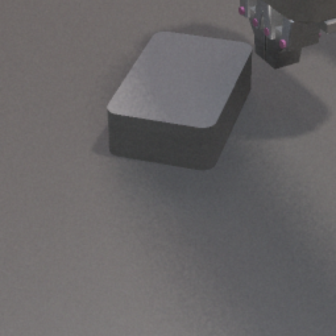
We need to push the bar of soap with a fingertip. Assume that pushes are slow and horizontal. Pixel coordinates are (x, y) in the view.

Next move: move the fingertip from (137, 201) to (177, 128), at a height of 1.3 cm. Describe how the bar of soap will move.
It slides along with almost no turn.
